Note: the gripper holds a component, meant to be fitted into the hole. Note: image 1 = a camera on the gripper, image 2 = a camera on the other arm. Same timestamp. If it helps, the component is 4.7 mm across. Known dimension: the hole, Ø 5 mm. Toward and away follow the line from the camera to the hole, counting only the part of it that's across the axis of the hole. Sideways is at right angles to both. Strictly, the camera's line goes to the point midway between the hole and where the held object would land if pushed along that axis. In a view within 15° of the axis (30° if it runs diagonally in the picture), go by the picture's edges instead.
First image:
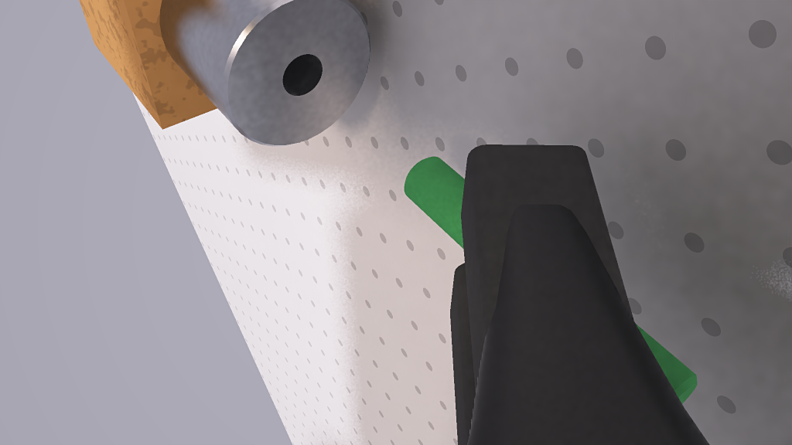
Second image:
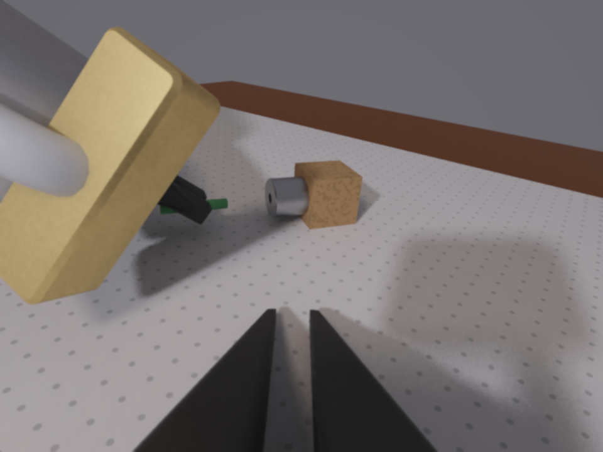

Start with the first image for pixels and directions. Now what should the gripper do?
It's lined up and straight, so guide it straight in.
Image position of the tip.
(421, 175)
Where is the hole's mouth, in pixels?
(302, 75)
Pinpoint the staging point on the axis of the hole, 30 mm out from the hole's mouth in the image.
(487, 240)
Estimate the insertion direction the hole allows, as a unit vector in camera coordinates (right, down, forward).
[-0.60, -0.59, 0.54]
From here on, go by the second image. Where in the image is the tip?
(227, 203)
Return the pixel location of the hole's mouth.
(270, 198)
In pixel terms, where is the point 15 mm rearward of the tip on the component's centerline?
(193, 206)
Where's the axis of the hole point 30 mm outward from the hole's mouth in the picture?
(205, 204)
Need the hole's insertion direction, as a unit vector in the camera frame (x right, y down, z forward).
[0.93, -0.11, 0.34]
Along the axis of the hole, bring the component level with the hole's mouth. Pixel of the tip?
(270, 199)
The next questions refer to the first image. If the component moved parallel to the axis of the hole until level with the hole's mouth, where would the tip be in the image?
(307, 73)
